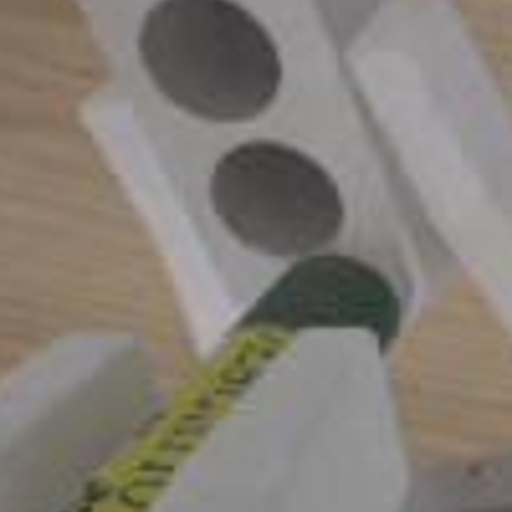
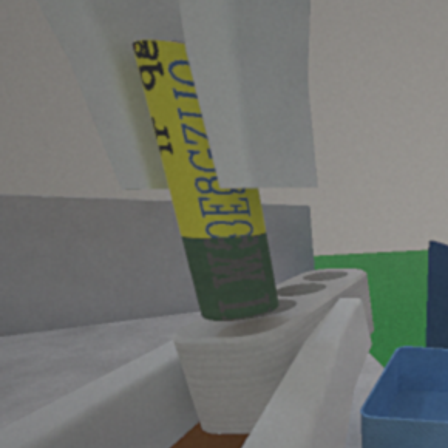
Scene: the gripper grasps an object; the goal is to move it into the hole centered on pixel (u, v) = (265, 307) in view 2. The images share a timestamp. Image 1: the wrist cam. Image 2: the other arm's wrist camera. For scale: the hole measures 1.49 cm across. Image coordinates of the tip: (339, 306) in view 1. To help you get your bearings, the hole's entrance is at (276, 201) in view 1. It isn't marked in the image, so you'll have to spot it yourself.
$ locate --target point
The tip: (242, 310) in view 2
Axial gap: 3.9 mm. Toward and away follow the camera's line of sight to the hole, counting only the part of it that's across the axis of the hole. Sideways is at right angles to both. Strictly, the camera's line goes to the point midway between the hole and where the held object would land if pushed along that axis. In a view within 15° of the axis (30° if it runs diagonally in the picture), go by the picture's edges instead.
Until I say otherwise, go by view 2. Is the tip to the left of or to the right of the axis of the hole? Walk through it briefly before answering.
Tip at (242, 310), hole at (265, 307)
Gap along the axis ≈ 3.9 mm
Pushed straight in, it lands at (246, 326)
Its miss has a component of 22.3 px left
Scale that way ≈ 4.9 px/mm
Offset = 22.3 / 4.9 = 4.6 mm
So: Left
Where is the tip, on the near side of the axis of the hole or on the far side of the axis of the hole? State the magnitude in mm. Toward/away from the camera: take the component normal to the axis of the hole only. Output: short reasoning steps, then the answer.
View 2: tip at (242, 310), hole at (265, 307)
View 1: tip at (339, 306), hole at (276, 201)
Let g be the gap along the axis, d the offset away from view 2's camera, and s the offset to the right in view 2
s ≈ -4.5 mm
In view 2 it looks 0.2 mm out along the axis: 0.96 g + 0.28 d + 0.01 s = 0.2
In view 1 it looks 13.4 mm across the axis (down is positive): -0.98 d - 0.18 s = 13.4
Solving: g = 4.0 mm, d = -12.8 mm
So: Near side, 12.8 mm
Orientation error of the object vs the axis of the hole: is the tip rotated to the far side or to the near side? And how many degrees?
Far side, 2°
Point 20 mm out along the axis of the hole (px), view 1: (187, 276)
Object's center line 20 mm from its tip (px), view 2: (223, 221)
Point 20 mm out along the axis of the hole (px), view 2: (247, 232)
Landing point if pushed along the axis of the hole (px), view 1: (352, 292)
